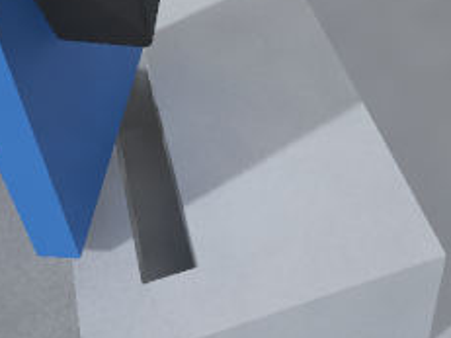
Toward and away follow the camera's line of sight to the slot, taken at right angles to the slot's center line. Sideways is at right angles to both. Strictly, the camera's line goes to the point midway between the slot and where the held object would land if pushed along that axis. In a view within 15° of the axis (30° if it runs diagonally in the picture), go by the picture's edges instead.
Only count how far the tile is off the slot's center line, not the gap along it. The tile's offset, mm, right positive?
-4.8 mm
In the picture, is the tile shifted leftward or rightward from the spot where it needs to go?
It's shifted leftward.
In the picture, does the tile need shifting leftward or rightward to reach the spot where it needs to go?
It needs shifting rightward.
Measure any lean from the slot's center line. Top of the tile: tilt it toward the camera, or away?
Away
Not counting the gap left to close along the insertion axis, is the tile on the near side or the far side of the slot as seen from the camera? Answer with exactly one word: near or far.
far
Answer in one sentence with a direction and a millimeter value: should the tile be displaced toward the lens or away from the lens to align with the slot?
It should be displaced 3.4 mm toward the lens.
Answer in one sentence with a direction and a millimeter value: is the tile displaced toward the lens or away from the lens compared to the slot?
It is displaced 3.4 mm away from the lens.
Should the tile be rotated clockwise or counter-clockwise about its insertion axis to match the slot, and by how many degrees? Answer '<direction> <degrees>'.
counter-clockwise 22
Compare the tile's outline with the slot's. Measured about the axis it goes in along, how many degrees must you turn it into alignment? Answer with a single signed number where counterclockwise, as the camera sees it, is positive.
+22 degrees
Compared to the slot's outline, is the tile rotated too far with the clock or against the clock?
with
